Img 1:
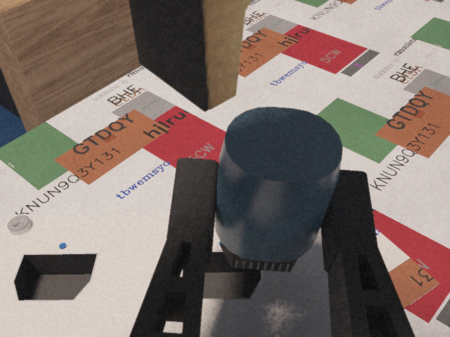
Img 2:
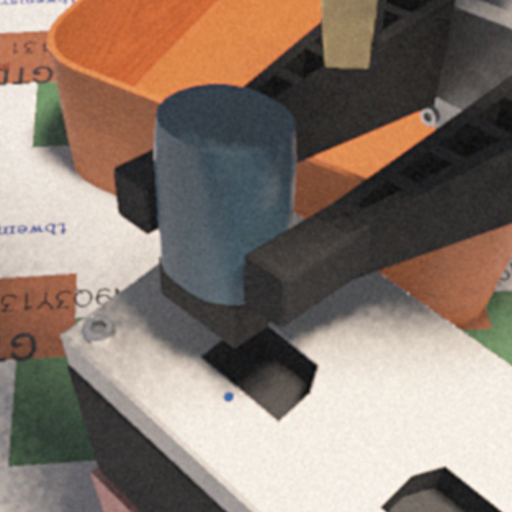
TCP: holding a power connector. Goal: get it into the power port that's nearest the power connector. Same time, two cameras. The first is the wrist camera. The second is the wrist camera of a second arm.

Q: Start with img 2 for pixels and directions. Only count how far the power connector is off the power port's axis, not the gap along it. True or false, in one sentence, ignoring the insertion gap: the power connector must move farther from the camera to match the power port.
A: False, it must not move farther from the camera.
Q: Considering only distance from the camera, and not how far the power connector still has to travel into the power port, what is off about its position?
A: It is too far from the camera
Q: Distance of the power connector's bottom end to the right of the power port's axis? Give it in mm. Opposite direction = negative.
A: -7.9
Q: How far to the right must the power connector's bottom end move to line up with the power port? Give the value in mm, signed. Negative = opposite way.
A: 7.9
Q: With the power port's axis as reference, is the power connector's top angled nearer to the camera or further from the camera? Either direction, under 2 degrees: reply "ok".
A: further
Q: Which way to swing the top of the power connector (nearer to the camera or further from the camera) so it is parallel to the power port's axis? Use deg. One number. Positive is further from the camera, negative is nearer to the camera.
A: -11
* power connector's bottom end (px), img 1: (260, 245)
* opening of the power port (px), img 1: (221, 274)
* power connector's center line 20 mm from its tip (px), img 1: (271, 197)
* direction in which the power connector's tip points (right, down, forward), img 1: [-0.06, 0.62, 0.78]
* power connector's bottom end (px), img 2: (224, 303)
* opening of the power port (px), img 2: (265, 365)
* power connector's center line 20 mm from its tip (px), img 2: (224, 214)
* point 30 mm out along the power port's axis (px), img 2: (271, 264)
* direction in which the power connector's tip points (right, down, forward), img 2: [-0.01, 0.69, 0.72]
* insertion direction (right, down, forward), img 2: [0.00, 0.54, 0.84]
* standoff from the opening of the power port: 10.8 mm
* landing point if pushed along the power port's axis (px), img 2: (225, 337)
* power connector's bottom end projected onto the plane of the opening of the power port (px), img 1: (261, 271)
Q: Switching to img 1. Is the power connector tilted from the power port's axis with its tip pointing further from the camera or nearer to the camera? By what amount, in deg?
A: 9 degrees further
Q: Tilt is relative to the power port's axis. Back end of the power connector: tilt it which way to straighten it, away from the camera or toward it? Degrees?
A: Away from the camera, 9°
